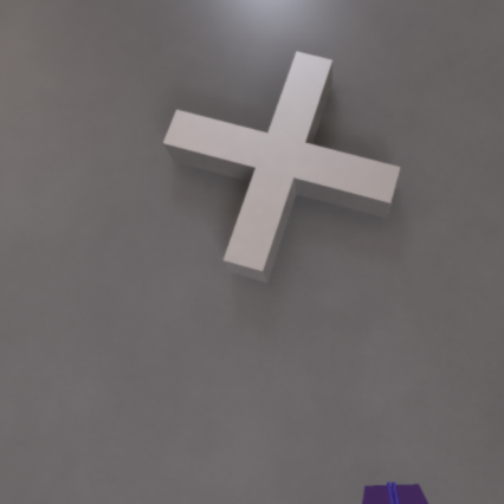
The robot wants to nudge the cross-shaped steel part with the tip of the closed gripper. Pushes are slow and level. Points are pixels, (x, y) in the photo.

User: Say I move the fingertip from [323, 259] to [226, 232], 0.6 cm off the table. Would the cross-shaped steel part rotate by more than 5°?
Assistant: Yes.
